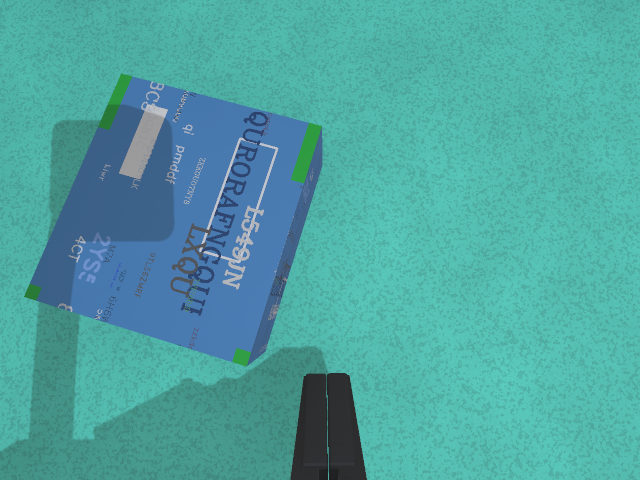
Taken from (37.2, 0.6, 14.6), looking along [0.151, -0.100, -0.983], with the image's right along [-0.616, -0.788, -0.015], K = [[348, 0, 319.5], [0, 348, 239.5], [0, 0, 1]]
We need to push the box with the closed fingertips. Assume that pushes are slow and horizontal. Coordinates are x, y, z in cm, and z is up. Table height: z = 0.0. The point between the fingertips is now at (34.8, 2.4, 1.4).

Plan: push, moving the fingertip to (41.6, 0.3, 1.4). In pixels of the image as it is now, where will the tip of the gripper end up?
(262, 206)

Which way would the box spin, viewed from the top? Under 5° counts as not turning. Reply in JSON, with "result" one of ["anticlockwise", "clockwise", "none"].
{"result": "anticlockwise"}

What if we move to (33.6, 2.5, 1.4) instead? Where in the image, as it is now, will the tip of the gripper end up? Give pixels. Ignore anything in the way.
(344, 418)

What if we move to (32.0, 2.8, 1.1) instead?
(368, 459)
